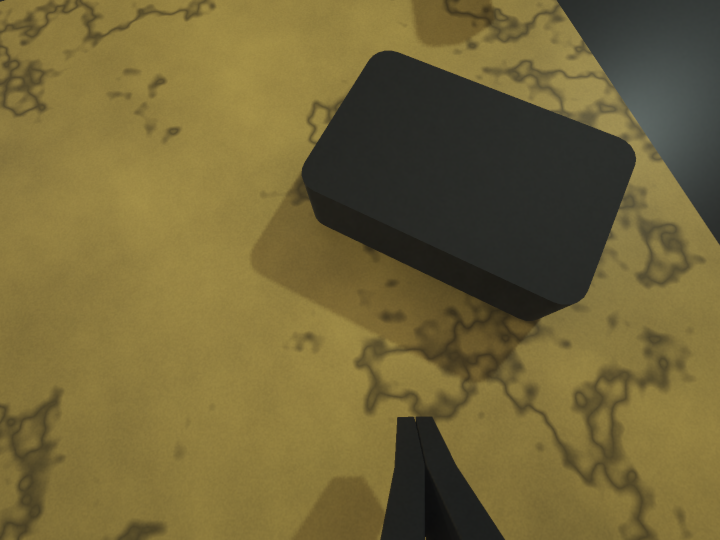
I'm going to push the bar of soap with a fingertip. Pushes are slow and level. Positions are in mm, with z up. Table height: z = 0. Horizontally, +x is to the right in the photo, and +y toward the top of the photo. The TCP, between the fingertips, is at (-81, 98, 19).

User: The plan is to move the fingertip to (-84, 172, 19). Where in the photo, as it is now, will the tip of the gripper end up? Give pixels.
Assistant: (395, 197)

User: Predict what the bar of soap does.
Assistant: It slides, and turns clockwise by about 25° (seen from above).
